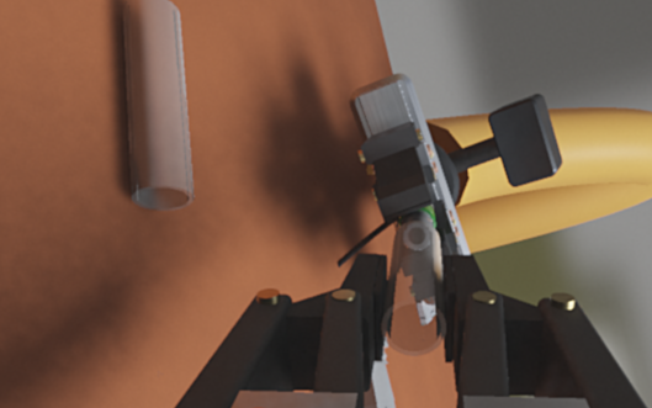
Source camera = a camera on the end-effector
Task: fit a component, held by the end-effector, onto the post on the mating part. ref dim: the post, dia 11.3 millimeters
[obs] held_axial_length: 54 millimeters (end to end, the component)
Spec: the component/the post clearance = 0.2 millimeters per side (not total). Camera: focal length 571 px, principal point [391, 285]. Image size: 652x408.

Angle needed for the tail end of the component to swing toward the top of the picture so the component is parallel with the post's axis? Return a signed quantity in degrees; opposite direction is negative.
8
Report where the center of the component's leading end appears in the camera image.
[416, 242]
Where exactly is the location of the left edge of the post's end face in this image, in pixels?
[402, 235]
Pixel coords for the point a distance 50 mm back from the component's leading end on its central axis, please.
[414, 318]
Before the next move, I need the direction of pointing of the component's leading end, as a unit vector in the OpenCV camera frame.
[0.05, -0.41, 0.91]
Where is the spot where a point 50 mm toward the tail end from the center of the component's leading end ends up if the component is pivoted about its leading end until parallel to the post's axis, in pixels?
[415, 290]
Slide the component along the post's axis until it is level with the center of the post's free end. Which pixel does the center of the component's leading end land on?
[416, 236]
